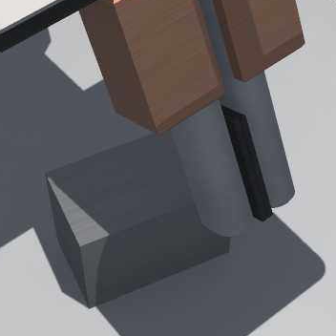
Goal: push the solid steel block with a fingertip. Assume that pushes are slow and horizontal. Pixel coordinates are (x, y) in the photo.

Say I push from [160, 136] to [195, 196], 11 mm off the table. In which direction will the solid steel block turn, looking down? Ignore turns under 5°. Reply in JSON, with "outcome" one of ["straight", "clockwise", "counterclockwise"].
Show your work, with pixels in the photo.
In the photo, it goes mostly down.
The center of mass is at [141, 214]. Projected to the push's height, it's at [141, 229].
The push's line passes right of the center of mass.
Pushing down, right of the center of mass, turns it clockwise.
Answer: {"outcome": "clockwise"}
